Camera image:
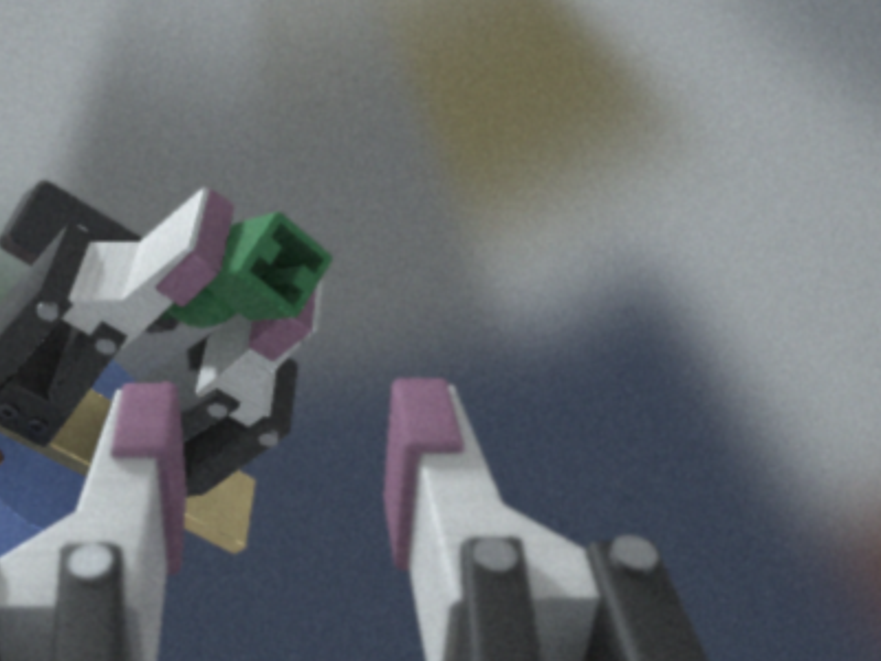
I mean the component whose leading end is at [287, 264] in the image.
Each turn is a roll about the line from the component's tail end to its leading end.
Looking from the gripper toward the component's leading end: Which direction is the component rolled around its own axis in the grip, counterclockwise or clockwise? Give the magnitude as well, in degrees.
6.0 degrees counterclockwise
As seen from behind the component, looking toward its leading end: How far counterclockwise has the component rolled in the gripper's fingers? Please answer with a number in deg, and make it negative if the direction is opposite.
6.0
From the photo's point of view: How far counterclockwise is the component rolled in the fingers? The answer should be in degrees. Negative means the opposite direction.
-6.0
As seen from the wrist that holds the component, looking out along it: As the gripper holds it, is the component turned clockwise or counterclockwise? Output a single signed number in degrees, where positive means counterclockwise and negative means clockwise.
6.0
